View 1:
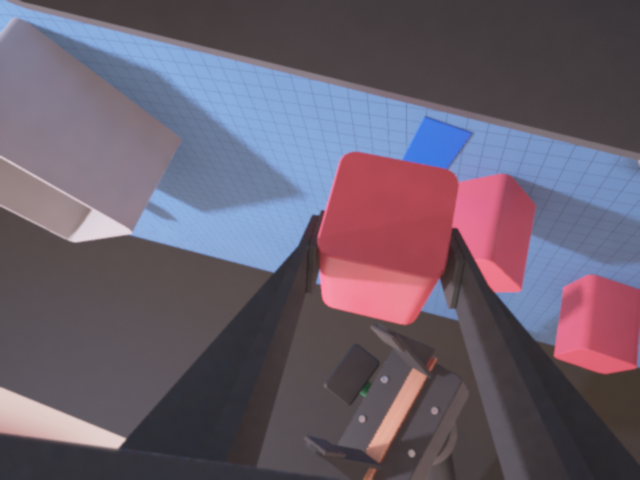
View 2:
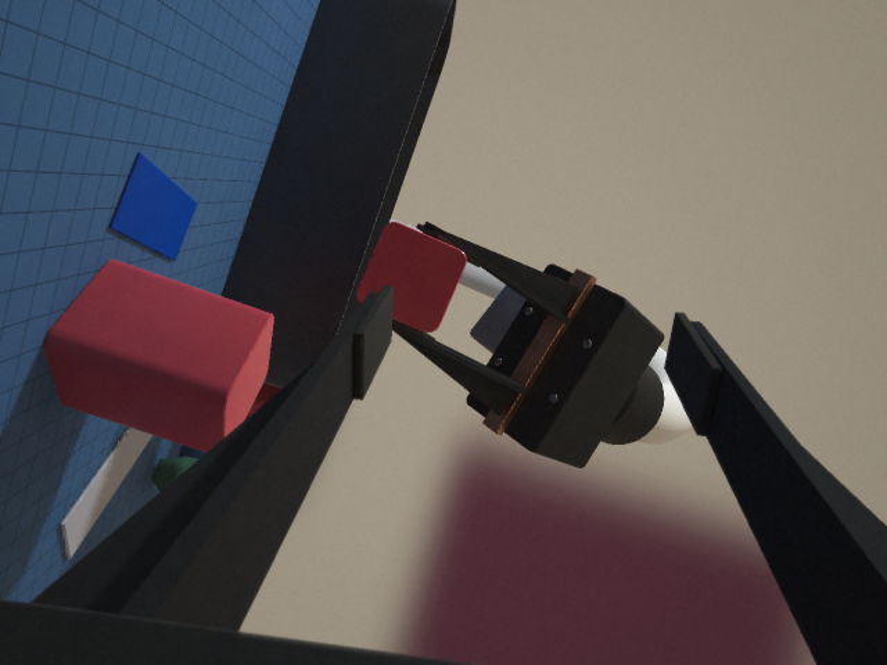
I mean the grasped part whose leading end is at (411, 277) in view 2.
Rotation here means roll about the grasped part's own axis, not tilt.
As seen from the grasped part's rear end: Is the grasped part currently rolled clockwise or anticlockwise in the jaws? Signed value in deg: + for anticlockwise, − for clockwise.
-8

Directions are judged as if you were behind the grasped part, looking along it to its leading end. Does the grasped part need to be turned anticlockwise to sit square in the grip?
yes

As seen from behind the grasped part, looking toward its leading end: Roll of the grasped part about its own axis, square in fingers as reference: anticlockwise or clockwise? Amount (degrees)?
8 degrees clockwise

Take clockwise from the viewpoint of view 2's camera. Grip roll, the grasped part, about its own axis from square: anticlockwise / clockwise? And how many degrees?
8 degrees anticlockwise

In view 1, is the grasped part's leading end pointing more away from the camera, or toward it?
away
